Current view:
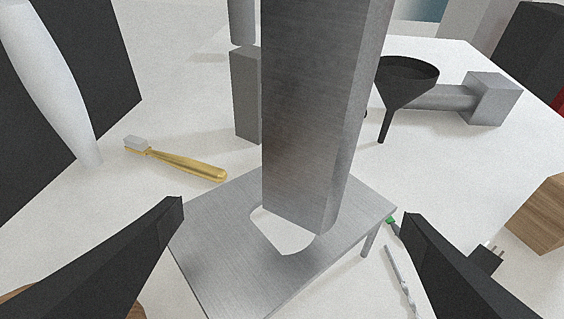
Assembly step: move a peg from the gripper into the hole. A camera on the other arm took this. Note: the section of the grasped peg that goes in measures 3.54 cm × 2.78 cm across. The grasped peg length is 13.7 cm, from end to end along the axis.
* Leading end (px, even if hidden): [299, 208]
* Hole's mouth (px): [281, 222]
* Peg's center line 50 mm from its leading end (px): [311, 116]
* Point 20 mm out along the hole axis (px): [282, 197]
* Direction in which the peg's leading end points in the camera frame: [-0.04, 0.77, 0.64]
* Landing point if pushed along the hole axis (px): [296, 236]
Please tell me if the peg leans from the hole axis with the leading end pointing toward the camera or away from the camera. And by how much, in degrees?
0 degrees
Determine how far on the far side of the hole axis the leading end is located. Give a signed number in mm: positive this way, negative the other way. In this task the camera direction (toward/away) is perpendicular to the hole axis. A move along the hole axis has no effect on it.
-7.8
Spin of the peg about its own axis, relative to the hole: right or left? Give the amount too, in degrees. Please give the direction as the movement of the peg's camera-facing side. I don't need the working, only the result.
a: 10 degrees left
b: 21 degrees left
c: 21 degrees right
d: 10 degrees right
c
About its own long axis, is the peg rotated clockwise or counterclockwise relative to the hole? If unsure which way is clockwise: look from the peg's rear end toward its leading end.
Counterclockwise
